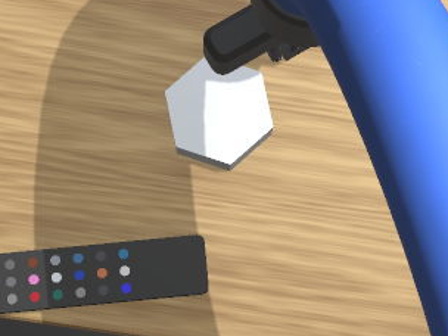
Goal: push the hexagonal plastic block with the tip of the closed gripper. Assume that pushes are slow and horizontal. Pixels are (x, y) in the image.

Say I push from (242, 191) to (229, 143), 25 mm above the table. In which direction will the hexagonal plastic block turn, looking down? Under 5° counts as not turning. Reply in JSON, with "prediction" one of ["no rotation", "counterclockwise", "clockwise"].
{"prediction": "no rotation"}
